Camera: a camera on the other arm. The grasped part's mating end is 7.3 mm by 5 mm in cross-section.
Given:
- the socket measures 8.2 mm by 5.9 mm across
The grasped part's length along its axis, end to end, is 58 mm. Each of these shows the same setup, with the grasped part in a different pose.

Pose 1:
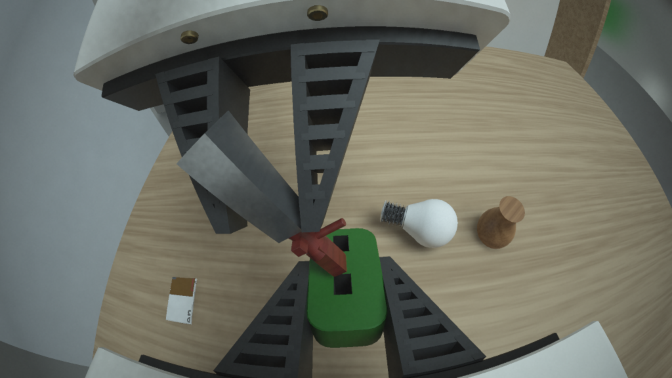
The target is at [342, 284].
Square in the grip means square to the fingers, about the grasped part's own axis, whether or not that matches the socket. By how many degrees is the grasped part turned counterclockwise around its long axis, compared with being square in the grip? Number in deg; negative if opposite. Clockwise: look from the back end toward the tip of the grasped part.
0
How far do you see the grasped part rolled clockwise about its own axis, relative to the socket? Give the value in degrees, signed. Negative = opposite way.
0
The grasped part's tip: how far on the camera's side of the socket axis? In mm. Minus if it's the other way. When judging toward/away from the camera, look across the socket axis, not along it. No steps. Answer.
-5
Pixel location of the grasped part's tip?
[340, 266]
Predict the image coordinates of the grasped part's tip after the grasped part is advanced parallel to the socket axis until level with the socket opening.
[341, 270]
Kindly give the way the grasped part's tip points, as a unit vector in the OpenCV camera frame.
[0.57, 0.66, 0.48]

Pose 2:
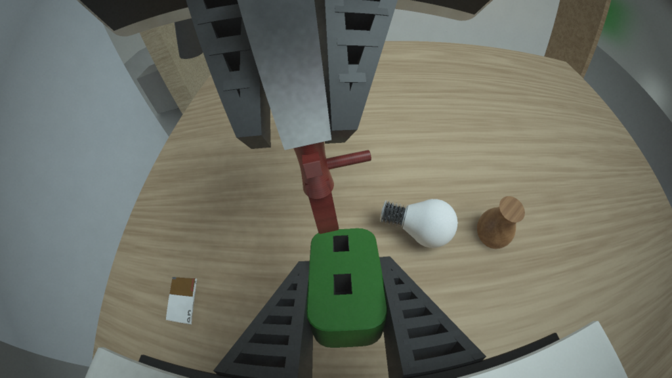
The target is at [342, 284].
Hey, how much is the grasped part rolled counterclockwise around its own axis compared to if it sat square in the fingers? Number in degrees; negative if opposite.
0
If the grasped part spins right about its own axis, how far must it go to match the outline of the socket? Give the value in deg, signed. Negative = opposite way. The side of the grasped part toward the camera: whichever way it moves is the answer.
-8
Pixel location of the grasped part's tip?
[327, 223]
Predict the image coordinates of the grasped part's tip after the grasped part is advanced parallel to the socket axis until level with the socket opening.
[334, 284]
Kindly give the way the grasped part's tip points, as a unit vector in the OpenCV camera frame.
[0.15, 0.80, 0.57]

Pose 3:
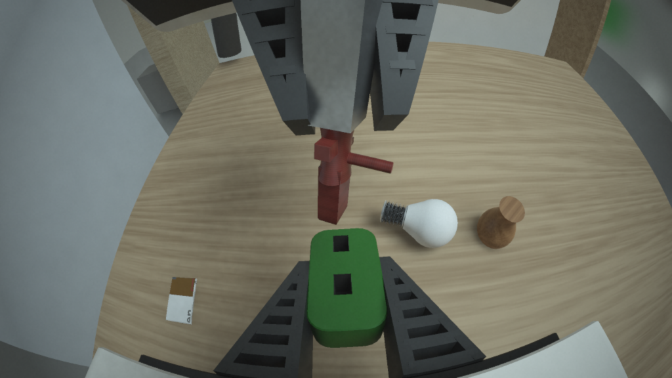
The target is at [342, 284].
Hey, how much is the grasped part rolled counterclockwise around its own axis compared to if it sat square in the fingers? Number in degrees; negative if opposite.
-22
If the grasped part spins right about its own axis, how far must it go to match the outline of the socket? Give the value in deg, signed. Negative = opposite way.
22
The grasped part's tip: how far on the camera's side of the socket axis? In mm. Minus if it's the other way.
-1
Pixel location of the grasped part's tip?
[332, 214]
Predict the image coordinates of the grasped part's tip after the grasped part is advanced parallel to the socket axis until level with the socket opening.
[338, 281]
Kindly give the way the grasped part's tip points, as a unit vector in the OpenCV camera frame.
[-0.05, 0.83, 0.55]

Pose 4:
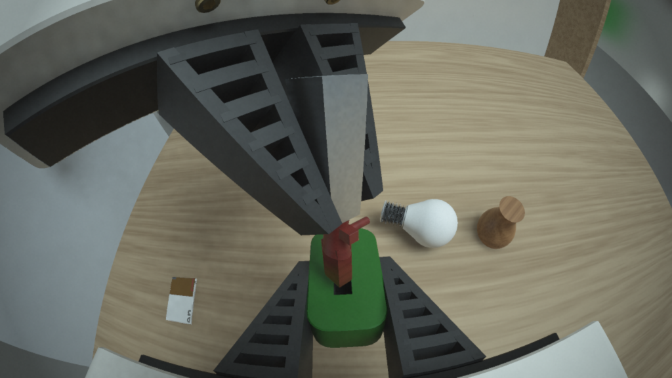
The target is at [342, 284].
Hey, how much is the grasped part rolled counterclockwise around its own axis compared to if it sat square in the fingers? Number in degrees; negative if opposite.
-8
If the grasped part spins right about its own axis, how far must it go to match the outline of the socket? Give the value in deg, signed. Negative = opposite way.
-38
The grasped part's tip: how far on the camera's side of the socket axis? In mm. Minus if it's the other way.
1
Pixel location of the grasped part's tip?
[338, 278]
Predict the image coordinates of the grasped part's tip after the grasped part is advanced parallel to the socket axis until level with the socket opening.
[339, 285]
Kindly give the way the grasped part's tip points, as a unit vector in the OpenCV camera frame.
[0.05, 0.90, 0.43]

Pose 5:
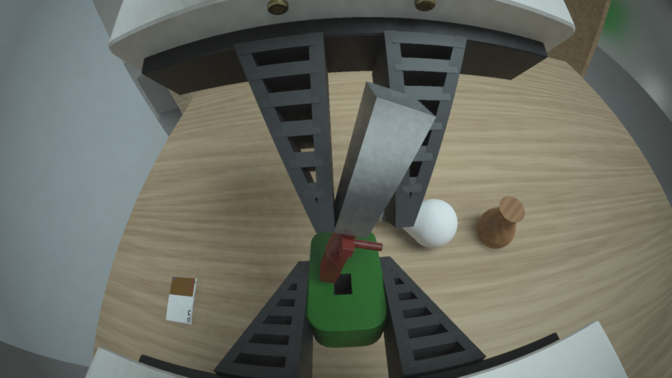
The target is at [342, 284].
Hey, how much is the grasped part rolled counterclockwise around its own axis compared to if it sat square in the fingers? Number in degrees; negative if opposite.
0
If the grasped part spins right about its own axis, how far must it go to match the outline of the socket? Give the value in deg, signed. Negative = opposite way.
0
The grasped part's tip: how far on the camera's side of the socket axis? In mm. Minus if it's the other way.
-3
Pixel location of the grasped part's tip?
[327, 274]
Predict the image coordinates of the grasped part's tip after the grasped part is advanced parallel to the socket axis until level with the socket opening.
[327, 279]
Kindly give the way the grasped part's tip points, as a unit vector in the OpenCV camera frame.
[-0.27, 0.80, 0.54]

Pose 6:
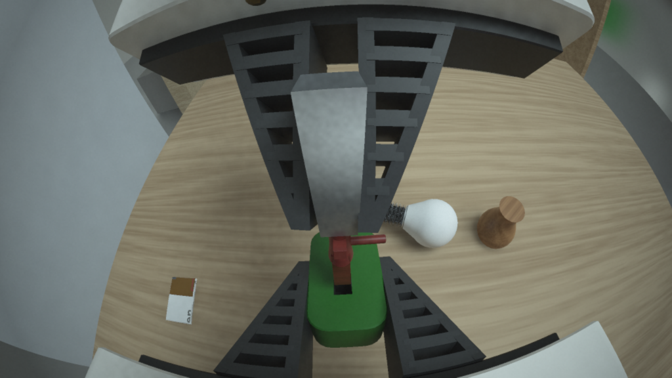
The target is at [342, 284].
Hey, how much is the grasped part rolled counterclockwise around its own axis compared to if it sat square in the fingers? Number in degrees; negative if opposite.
7
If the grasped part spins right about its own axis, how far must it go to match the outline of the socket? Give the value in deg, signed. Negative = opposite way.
0
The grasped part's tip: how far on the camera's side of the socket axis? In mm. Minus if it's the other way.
0
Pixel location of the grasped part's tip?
[342, 276]
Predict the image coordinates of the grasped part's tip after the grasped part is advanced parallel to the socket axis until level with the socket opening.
[342, 283]
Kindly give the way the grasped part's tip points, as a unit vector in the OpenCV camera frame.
[0.05, 0.81, 0.59]

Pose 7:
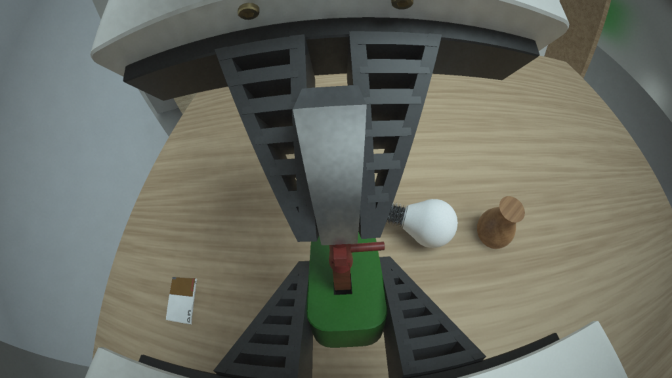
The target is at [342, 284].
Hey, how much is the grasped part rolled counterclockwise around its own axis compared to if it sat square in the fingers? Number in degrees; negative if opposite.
0
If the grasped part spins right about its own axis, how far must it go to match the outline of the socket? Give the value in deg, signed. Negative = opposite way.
0
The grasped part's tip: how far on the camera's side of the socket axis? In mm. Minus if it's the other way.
0
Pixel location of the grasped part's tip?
[342, 281]
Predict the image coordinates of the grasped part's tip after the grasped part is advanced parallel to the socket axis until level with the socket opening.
[342, 284]
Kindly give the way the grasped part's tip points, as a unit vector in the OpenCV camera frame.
[0.05, 0.81, 0.58]

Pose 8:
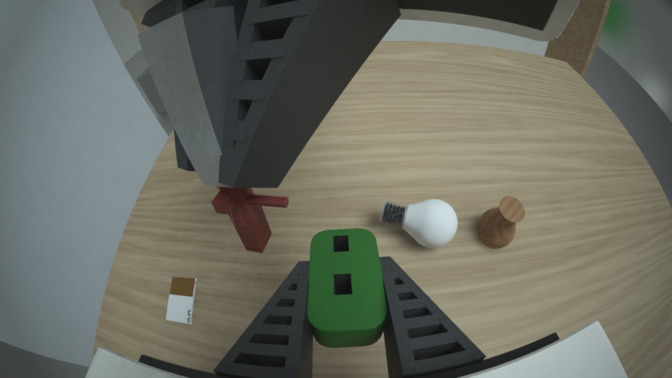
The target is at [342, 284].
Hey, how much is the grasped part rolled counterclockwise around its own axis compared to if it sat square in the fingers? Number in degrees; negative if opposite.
15
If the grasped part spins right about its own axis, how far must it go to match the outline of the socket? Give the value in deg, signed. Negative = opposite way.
13
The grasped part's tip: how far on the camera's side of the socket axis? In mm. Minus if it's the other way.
-6
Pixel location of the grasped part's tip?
[260, 243]
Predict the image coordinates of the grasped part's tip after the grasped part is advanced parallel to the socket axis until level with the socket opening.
[276, 283]
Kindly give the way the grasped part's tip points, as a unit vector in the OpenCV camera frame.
[0.09, 0.79, 0.61]
